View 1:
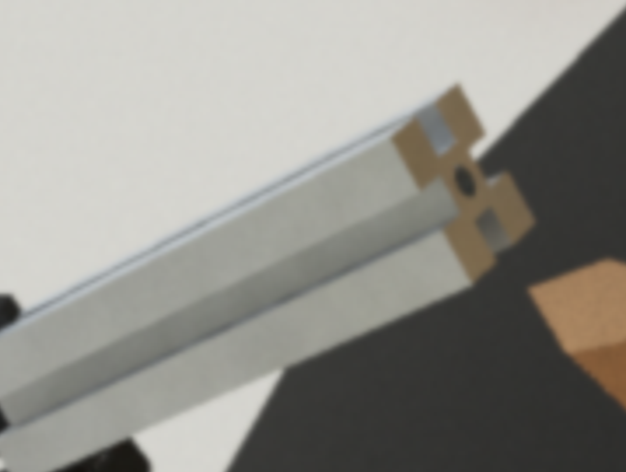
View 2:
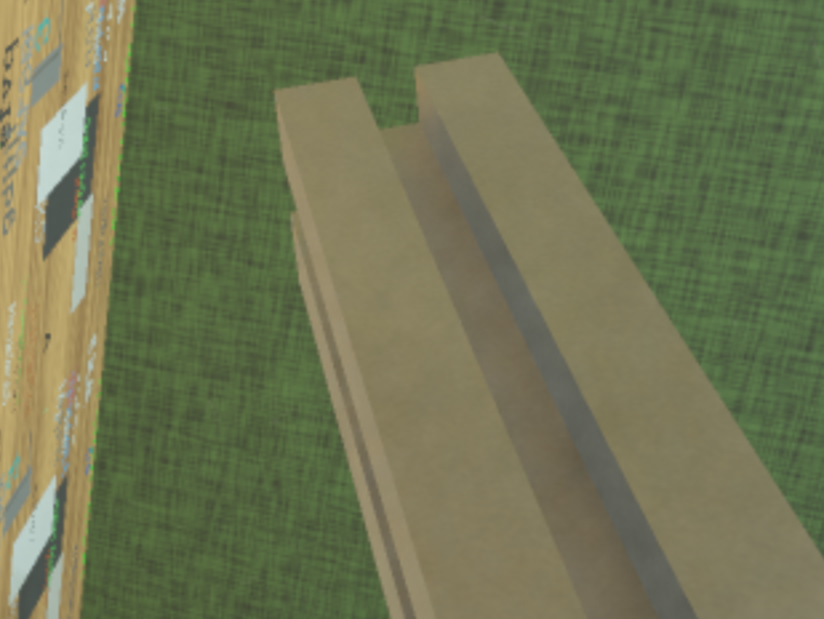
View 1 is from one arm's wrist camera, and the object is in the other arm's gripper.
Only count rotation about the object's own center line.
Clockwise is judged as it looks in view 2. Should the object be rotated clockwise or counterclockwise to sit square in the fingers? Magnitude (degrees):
11° clockwise

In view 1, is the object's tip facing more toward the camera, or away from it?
Toward

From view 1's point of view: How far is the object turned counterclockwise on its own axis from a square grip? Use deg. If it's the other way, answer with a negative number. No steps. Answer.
-11
